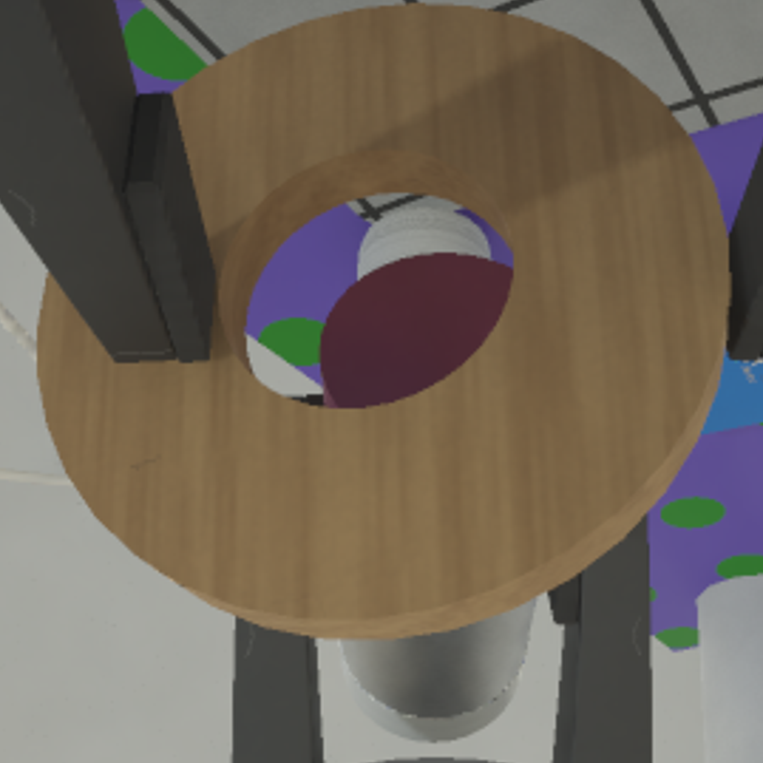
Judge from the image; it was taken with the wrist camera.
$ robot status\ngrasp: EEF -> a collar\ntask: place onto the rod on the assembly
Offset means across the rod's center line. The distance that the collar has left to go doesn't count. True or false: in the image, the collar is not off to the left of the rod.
False
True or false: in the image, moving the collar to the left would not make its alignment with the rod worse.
False
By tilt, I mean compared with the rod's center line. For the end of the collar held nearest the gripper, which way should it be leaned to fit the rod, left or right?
right
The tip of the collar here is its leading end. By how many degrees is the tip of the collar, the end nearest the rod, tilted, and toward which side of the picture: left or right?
11.8° to the right
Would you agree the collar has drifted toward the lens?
Yes
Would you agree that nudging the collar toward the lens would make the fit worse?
Yes
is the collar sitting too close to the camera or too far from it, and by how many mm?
too close to the camera, 1.3 mm
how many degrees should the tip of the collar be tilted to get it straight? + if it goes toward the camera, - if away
+9.1°
